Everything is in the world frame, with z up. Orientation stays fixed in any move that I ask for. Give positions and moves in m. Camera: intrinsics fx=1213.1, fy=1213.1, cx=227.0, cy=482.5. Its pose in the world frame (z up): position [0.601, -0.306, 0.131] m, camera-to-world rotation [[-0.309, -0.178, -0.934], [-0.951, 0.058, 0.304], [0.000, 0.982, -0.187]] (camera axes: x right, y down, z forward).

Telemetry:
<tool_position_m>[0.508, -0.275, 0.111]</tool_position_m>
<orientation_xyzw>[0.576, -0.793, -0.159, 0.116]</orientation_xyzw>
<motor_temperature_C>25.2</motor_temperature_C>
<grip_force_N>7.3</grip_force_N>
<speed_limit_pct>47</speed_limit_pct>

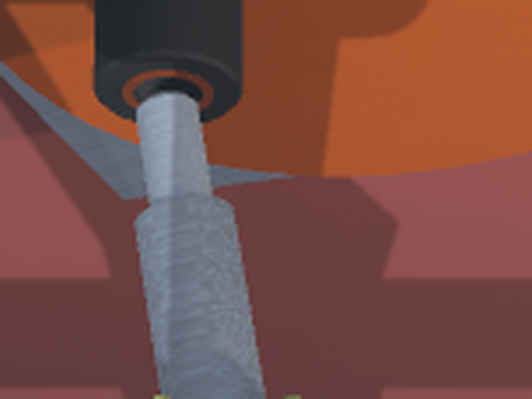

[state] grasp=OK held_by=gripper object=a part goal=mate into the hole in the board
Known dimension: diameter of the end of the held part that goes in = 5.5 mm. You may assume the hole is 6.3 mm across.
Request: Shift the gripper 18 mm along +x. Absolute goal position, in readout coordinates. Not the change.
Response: [0.526, -0.275, 0.111]
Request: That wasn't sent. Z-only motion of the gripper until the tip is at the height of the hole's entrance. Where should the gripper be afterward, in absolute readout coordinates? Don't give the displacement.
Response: [0.508, -0.275, 0.109]
